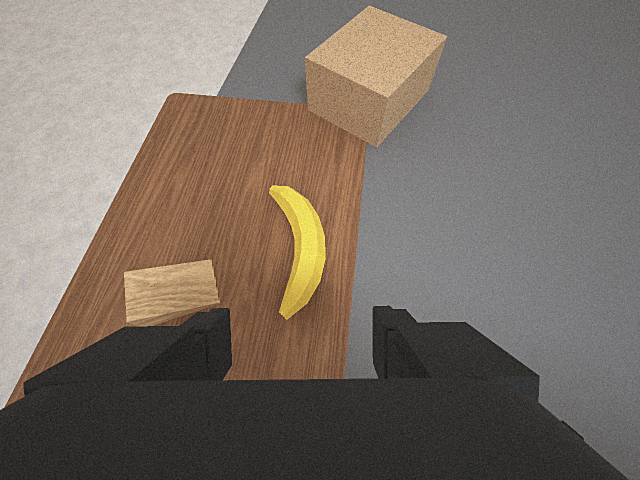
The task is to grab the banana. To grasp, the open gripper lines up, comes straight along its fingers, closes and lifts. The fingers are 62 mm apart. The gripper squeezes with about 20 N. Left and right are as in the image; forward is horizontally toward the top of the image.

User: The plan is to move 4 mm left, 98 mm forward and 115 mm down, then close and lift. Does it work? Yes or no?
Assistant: Yes

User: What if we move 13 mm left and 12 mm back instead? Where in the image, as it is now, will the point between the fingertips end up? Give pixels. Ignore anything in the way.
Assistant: [270, 365]

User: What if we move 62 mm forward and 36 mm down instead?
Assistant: [308, 243]
